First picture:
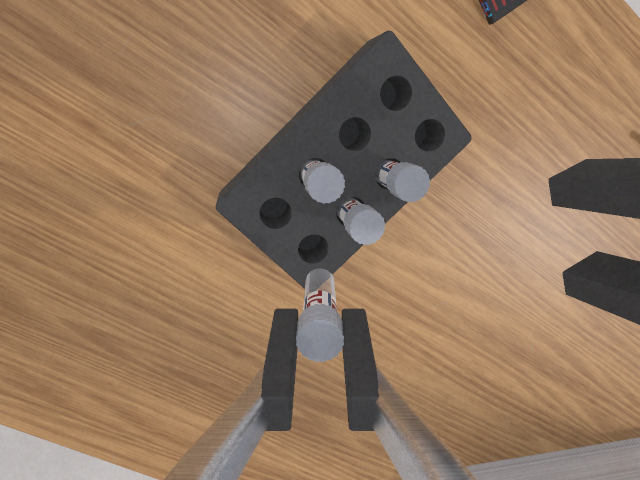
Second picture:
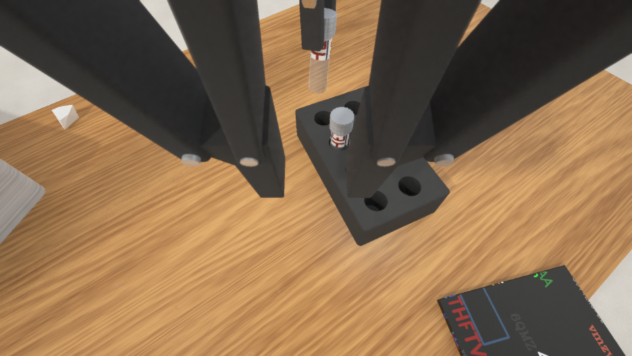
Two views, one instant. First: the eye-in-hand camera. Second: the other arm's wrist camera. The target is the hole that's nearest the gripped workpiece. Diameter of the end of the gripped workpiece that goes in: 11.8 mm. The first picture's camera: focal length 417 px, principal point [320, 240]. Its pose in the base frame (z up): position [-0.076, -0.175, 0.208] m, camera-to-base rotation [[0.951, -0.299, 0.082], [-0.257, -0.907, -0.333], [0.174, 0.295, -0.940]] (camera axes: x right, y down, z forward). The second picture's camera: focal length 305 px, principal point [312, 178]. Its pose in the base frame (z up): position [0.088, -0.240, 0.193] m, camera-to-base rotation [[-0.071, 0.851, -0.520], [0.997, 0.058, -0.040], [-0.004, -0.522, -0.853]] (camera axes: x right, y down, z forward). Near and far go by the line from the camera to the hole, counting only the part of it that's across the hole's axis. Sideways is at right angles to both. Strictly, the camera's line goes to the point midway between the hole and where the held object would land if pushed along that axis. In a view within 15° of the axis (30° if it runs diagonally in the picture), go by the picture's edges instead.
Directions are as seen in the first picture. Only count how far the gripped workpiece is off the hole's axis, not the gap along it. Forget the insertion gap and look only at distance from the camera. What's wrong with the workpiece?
Too far from the camera.
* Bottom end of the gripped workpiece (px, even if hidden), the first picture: [319, 280]
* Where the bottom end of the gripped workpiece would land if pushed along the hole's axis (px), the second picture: [317, 115]
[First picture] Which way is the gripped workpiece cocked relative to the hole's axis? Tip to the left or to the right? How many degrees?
Right, 9°
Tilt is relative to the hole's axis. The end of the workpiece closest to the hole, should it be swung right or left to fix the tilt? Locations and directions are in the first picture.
It should be swung left.
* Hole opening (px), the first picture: [313, 249]
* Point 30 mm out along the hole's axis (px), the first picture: [325, 273]
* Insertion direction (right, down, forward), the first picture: [-0.17, -0.30, 0.94]
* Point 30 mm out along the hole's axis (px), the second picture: [325, 85]
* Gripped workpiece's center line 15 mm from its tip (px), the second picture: [319, 67]
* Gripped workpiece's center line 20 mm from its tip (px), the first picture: [319, 302]
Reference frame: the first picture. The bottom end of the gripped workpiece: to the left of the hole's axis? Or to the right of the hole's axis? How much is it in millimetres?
Left, 3.3 mm
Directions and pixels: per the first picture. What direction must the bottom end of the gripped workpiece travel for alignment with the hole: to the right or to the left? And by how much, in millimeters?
Right, 3.3 mm
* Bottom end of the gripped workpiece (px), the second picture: [317, 88]
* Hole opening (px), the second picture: [323, 118]
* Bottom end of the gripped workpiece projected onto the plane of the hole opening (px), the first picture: [310, 260]
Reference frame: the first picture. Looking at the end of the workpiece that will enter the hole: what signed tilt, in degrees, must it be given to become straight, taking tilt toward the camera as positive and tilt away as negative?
4°
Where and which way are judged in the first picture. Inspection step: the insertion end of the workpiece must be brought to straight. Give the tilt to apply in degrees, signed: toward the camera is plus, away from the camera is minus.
4°
